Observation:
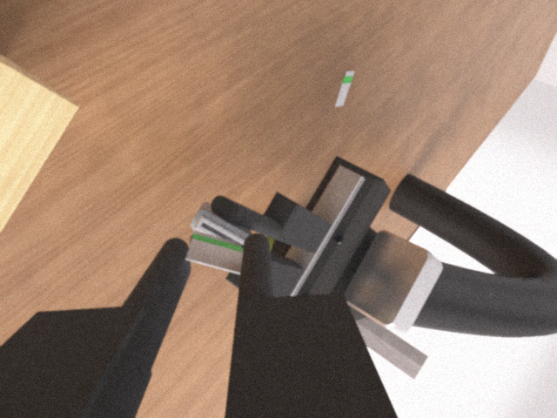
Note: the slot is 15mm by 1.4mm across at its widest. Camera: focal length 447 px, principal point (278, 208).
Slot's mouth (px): (223, 235)
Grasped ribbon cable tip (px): (217, 237)
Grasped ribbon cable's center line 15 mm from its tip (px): (216, 250)
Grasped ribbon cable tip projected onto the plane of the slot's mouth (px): (217, 233)

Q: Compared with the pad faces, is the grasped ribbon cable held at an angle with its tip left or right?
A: Left

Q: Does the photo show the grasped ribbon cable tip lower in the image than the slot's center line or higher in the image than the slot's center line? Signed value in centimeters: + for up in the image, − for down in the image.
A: 0.08

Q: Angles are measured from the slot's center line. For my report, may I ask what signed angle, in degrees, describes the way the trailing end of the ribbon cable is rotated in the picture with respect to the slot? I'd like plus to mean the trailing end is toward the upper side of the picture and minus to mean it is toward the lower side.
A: -4.0°

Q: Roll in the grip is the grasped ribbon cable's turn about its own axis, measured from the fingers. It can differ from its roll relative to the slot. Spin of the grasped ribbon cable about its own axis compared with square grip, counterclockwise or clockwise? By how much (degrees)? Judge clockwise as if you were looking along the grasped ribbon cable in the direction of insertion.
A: 20.6 degrees clockwise

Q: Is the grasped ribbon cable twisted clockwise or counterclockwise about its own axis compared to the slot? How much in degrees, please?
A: 13.5 degrees counterclockwise

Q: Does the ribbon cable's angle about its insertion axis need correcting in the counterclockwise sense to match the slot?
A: No.

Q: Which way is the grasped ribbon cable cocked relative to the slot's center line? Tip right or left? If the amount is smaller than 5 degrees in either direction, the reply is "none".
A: none

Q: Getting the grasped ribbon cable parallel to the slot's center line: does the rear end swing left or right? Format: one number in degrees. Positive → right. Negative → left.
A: 0.2
